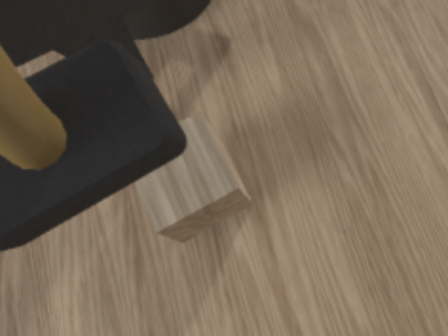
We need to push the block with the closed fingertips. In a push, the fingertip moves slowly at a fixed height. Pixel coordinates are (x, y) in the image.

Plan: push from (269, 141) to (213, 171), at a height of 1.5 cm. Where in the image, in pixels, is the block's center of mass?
(191, 179)

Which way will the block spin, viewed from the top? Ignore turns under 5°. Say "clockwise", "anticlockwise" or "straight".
straight
